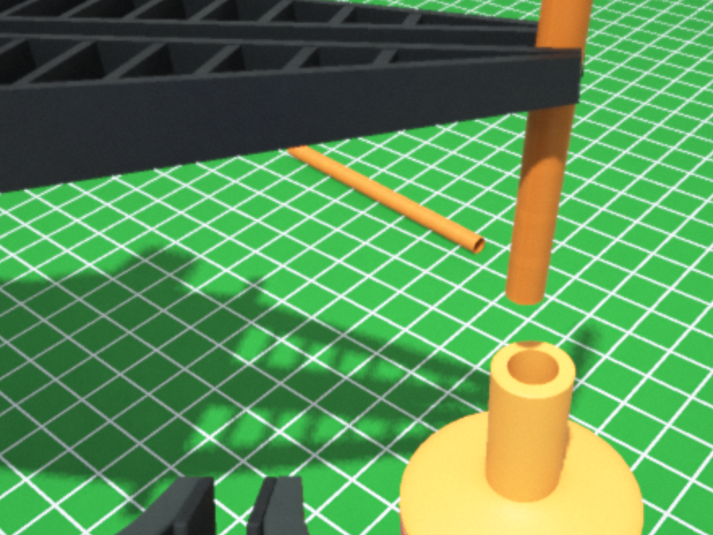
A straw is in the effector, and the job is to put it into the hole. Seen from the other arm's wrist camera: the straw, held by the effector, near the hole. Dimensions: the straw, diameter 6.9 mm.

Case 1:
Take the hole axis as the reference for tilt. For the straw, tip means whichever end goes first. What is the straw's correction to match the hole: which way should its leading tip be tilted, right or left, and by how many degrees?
Right, 3 degrees

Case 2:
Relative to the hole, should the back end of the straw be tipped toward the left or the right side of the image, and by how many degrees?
Toward the left side, 3 degrees

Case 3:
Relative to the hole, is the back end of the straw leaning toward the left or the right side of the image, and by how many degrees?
Toward the right side, 3 degrees

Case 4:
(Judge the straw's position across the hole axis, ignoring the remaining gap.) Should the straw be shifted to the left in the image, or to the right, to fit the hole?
It should be shifted to the right.

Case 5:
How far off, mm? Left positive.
3 mm
